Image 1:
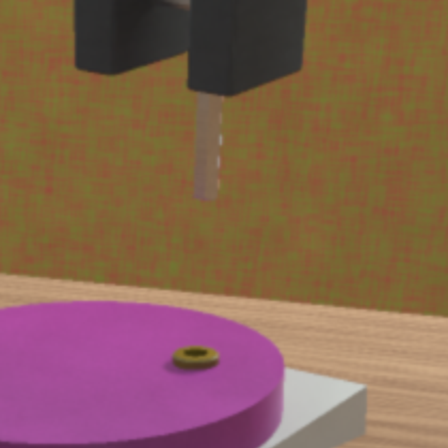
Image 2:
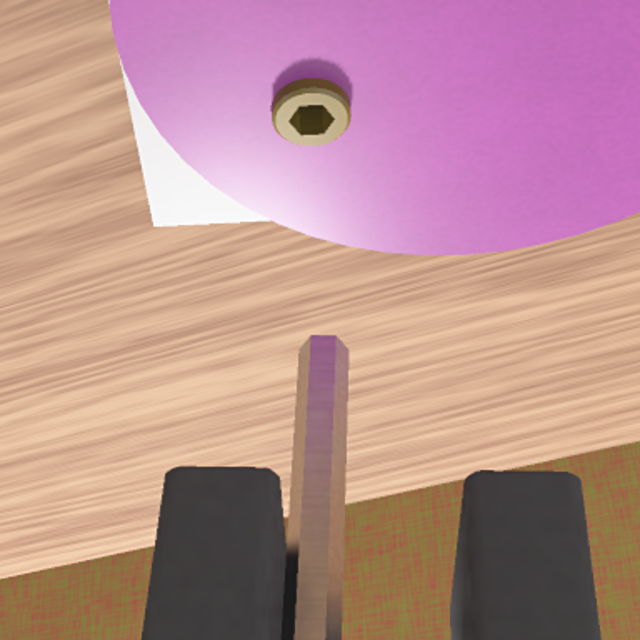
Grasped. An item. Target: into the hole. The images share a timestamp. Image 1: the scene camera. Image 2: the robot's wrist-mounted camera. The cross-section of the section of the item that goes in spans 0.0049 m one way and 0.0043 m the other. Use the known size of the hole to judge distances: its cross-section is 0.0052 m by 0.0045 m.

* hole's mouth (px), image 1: (195, 352)
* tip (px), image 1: (205, 196)
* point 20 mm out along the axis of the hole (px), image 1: (196, 249)
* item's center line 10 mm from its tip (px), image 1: (208, 141)
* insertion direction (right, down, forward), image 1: [0.03, 0.92, 0.40]
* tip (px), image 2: (324, 347)
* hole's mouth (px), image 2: (311, 120)
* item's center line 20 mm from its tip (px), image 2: (316, 524)
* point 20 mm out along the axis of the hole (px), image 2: (320, 258)
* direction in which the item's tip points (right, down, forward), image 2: [0.03, -0.74, 0.67]
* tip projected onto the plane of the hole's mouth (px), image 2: (310, 138)
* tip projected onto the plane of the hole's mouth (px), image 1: (204, 348)
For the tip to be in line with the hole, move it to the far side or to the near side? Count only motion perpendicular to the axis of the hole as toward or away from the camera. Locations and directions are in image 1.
near side
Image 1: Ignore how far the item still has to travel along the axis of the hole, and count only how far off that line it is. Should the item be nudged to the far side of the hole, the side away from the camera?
No
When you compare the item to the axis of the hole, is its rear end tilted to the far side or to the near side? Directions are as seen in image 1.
near side
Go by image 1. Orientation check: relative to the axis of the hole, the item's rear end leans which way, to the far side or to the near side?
near side
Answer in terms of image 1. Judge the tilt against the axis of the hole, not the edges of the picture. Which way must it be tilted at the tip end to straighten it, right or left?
right
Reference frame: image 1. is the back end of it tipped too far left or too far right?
right
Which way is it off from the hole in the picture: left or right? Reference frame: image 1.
Right
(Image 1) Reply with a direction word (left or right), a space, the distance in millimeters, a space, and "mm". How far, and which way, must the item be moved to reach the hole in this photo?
left 1.6 mm
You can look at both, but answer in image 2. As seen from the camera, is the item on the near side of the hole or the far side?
far
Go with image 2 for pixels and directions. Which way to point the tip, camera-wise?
Toward the camera.
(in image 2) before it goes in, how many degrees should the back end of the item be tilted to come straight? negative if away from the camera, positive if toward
-4°
